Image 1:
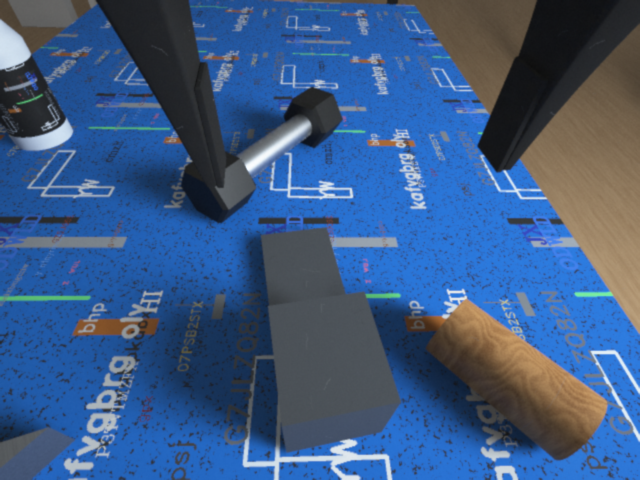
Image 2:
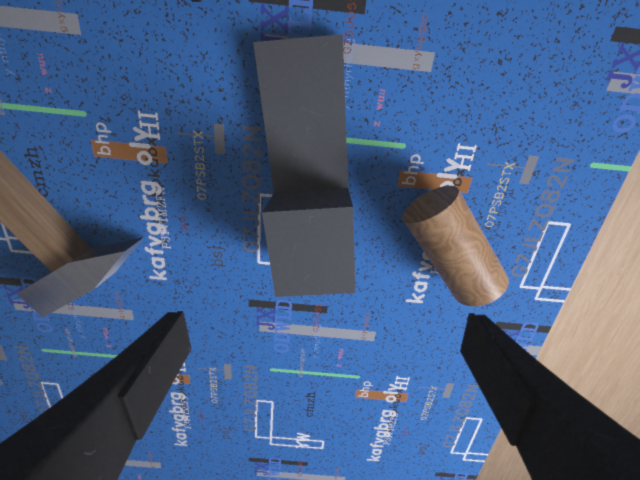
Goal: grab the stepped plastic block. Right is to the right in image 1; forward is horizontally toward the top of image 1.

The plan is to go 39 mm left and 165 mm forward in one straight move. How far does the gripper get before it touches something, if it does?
All the way
